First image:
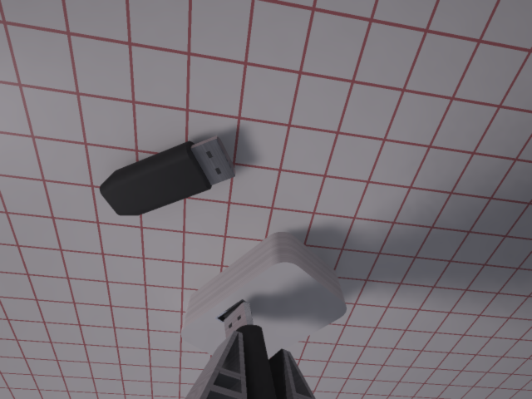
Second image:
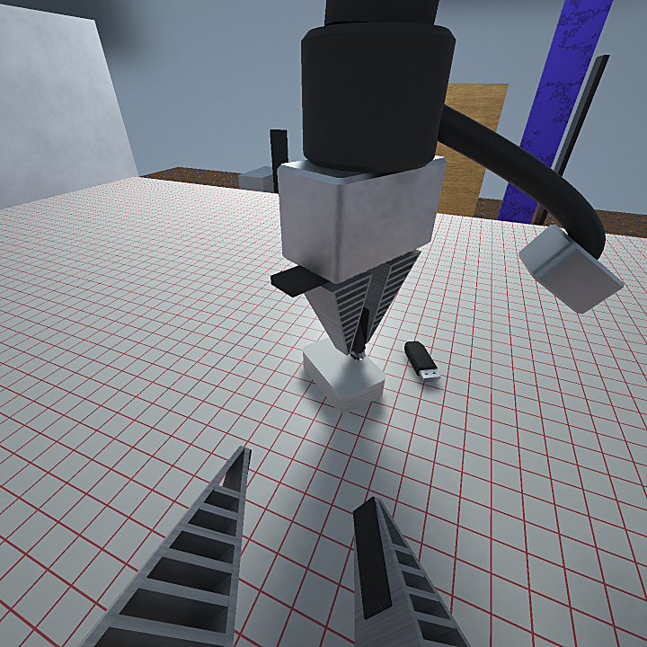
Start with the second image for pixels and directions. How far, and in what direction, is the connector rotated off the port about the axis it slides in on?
12 degrees counterclockwise

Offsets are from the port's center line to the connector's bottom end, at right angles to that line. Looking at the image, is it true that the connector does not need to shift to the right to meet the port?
Yes

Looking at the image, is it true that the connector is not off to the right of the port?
No

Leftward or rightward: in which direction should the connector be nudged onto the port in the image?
Leftward

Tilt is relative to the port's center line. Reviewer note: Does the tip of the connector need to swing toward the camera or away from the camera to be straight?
The tip needs to swing 10° toward the camera.

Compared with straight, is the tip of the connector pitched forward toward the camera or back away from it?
The tip is pitched back away from the camera.

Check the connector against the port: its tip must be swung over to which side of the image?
Left

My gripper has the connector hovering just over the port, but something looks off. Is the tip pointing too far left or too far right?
Too far right.

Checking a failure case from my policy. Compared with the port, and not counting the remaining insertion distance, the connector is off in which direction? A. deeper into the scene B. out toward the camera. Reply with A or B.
B

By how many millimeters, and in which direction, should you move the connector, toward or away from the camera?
2.1 mm away from the camera

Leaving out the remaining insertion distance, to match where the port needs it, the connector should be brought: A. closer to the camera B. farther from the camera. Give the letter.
B
